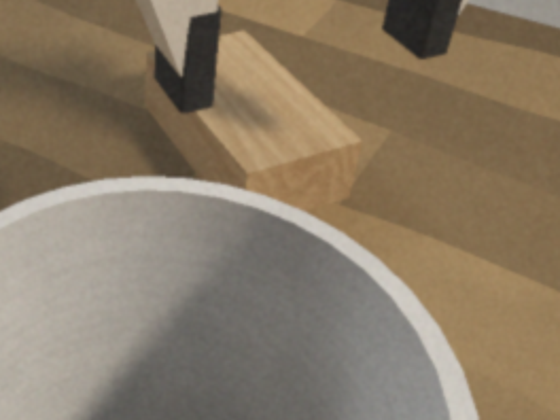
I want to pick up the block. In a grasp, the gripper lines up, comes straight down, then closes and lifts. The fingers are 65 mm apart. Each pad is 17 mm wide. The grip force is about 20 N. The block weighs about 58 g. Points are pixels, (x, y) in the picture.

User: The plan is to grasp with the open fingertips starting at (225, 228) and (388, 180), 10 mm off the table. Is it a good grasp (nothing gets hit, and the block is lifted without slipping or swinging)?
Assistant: Yes.
